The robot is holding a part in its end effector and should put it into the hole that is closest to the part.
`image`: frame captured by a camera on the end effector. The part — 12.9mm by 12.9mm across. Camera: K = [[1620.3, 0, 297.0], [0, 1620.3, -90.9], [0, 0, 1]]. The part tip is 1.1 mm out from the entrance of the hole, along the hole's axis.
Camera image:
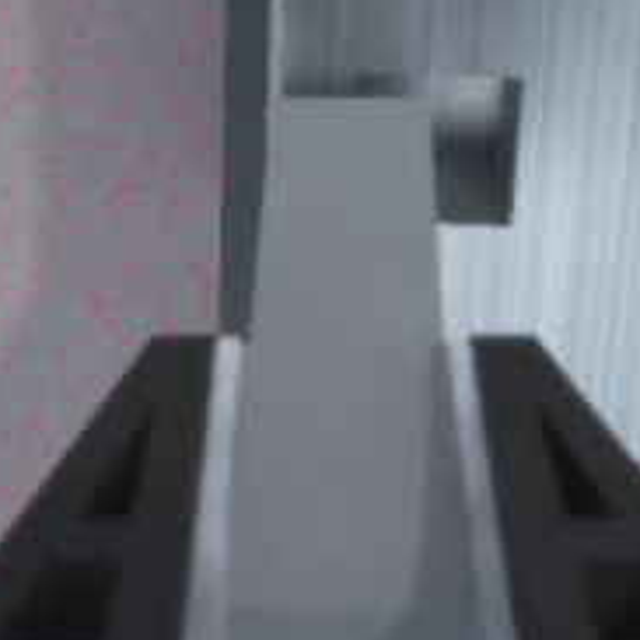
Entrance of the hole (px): (436, 150)
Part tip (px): (350, 163)
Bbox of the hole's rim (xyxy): [350, 71, 524, 227]
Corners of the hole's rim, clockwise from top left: (358, 71), (524, 78), (512, 227), (350, 220)
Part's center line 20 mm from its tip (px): (348, 316)
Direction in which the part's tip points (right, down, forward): [0.04, -0.42, 0.91]
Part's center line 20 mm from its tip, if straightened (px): (354, 285)
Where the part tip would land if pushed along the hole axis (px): (350, 157)
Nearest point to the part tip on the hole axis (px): (437, 156)
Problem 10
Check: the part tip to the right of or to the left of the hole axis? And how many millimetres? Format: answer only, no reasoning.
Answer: 7.3 mm left
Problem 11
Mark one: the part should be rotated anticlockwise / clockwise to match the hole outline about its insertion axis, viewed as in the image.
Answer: clockwise
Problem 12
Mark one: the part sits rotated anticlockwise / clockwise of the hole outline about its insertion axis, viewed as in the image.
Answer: anticlockwise
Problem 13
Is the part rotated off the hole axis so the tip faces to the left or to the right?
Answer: Right
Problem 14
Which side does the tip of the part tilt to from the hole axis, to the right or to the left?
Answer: Right
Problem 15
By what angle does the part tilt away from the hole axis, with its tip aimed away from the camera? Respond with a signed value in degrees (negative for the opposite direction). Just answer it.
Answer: -7
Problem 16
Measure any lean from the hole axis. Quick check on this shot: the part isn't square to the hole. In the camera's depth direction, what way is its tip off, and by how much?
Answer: Toward the camera, 7°
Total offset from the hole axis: 7.3 mm
